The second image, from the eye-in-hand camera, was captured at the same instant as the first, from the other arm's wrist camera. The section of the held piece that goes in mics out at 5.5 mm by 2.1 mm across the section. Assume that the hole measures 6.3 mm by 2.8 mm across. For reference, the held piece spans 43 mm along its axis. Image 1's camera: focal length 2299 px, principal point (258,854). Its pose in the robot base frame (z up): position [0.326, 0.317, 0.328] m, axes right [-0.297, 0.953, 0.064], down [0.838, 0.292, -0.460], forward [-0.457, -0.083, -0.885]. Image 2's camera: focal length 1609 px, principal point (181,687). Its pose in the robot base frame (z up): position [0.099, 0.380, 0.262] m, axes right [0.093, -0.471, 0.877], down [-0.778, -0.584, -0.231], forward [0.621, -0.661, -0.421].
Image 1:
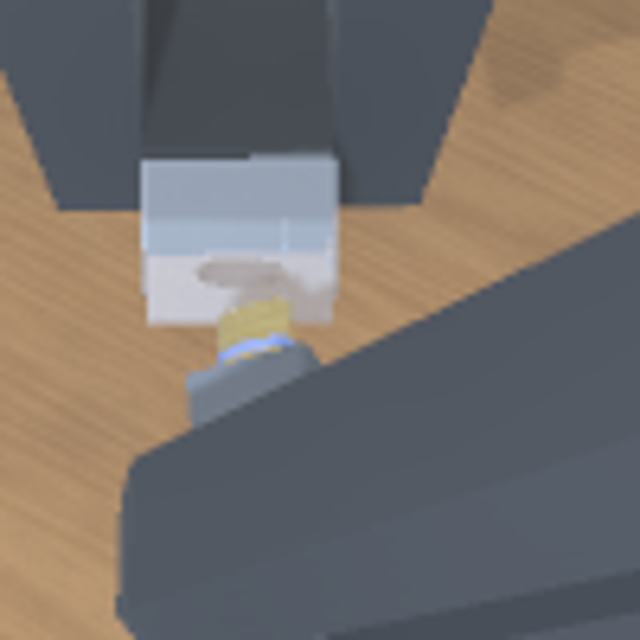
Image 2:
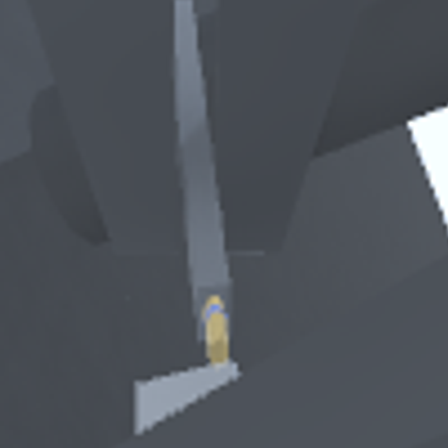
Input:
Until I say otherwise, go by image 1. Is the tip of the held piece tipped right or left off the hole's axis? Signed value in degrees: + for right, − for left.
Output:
0
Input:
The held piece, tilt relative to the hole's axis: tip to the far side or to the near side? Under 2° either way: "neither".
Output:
Near side
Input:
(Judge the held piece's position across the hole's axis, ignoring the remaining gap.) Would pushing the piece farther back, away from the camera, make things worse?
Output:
No
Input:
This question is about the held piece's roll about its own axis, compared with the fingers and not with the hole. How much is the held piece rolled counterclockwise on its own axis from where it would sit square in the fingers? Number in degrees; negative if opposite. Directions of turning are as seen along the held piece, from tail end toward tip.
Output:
0
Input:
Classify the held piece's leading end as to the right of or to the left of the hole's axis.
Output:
Right
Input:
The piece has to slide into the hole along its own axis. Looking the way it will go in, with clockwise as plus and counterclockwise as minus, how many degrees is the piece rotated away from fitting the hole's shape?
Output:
-24°
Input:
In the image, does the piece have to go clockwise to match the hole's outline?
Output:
Yes.
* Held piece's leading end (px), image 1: (254,311)
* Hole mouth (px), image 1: (239,273)
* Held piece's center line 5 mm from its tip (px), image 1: (255,372)
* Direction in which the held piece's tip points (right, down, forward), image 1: [-0.01, -0.91, 0.42]
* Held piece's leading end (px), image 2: (219,354)
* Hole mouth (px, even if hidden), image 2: (211,405)
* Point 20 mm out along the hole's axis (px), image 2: (209,236)
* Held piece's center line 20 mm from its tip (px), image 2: (198,195)
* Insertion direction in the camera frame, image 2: [0.01, 0.93, -0.36]
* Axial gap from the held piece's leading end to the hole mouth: 5 mm
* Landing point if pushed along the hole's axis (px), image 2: (220,397)
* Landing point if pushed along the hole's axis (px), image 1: (253,259)
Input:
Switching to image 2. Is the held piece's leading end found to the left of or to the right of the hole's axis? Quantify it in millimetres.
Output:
1 mm right
